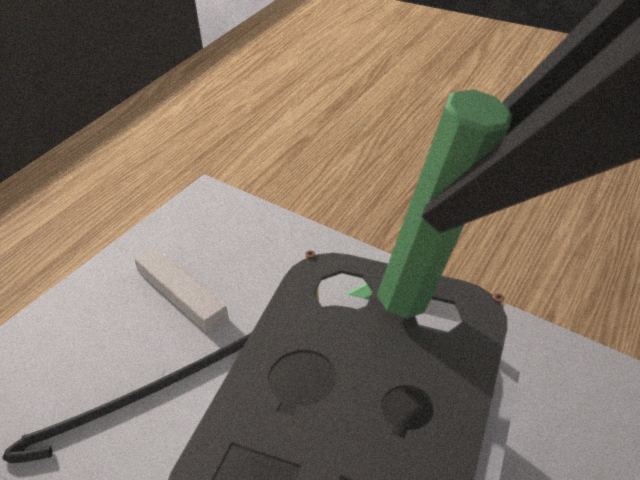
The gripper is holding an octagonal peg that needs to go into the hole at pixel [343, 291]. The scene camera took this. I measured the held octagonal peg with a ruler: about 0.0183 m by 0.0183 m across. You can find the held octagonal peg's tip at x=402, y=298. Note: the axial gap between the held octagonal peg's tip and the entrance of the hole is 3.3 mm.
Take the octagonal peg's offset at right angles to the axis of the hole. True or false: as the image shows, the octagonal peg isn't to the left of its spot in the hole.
True
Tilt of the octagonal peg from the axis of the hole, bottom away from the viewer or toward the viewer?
Away
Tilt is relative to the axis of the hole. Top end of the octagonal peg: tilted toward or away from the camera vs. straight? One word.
toward
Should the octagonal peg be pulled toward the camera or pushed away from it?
pushed
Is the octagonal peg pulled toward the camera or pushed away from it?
pulled
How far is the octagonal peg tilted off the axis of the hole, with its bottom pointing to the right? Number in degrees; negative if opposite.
-12
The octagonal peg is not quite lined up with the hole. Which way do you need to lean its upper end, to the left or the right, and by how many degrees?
To the left, 12°
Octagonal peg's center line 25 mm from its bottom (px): x=420, y=253
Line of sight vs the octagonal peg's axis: 42°
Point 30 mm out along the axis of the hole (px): x=342, y=231
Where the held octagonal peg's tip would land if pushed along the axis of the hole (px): x=401, y=304
